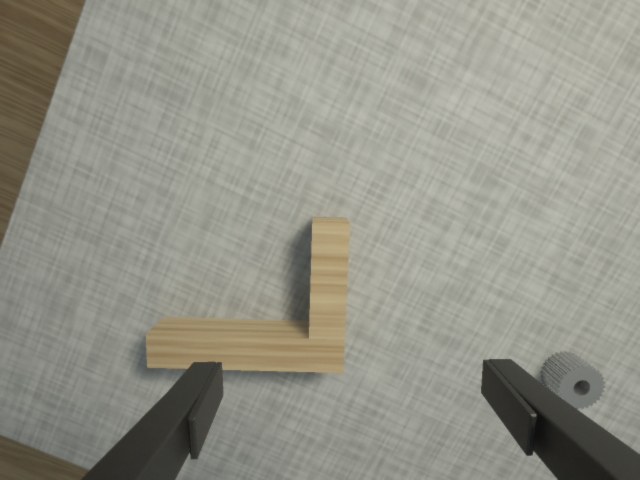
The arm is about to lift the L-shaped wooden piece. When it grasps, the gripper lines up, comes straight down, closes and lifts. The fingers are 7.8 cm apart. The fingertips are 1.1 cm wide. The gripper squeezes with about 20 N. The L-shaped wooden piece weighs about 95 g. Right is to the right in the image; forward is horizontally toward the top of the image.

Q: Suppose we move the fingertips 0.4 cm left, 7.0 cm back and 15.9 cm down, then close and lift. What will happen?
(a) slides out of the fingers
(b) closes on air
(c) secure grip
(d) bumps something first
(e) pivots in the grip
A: d

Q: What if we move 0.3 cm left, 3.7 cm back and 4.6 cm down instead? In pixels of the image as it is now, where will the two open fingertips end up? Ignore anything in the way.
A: (242, 404) and (425, 402)

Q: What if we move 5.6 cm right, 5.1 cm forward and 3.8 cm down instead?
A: (390, 200) and (599, 198)

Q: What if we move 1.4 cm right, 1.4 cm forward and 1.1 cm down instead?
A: (271, 319) and (513, 317)

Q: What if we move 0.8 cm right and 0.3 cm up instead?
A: (248, 384) and (512, 381)

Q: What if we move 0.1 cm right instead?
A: (227, 378) and (485, 375)

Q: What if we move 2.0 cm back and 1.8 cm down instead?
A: (236, 403) and (457, 401)

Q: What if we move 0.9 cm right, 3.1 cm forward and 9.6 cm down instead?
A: (279, 229) and (429, 228)
